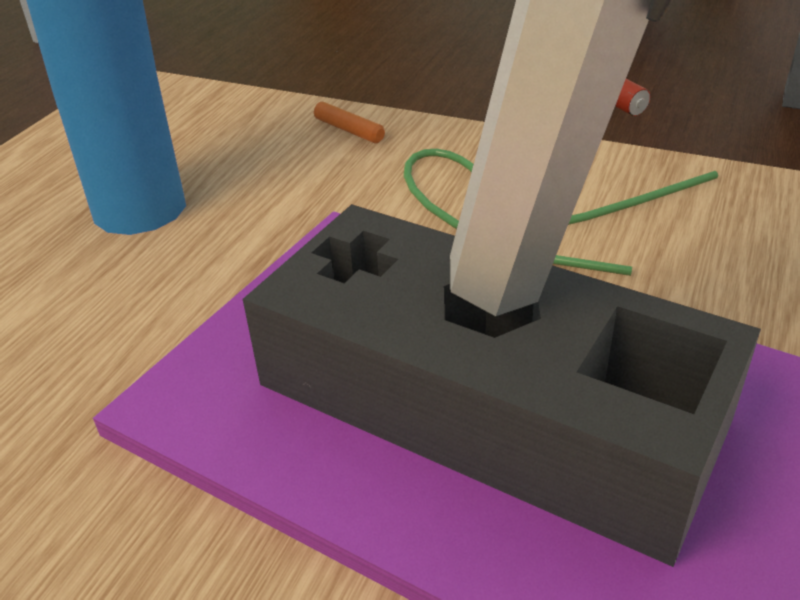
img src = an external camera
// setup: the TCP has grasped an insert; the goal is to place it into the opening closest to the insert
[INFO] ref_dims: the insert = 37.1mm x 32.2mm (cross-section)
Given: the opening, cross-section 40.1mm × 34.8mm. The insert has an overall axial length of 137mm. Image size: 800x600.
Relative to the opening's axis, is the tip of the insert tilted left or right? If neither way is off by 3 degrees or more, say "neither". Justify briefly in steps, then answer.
Tip at (493, 278)
50 mm back along its center line: (527, 173)
If it were straight, that would be at (498, 159)
The difference has a component of 29.3 px right
At about 3.07 px/mm, that's 29.3 / 3.07 = 9.5 mm
Its tail end leans asin(9.5 / 50) = 11° that way, so its tip points left
Final answer: left
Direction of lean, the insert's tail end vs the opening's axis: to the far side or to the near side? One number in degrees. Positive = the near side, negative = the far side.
8
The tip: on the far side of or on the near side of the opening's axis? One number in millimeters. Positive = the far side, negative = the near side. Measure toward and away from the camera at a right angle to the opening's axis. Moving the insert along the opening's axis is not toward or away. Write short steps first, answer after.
Tip at (493, 278), opening at (491, 301)
Gap along the axis ≈ 7.9 mm
Pushed straight in, it lands at (492, 294)
Its miss has a component of 7.3 px to the far side
Scale that way ≈ 1.69 px/mm
Offset = 7.3 / 1.69 = 4.3 mm
Final answer: 4.3
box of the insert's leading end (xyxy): [450, 244, 537, 314]
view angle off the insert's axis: 45 degrees
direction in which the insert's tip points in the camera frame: [-0.13, 0.66, 0.74]
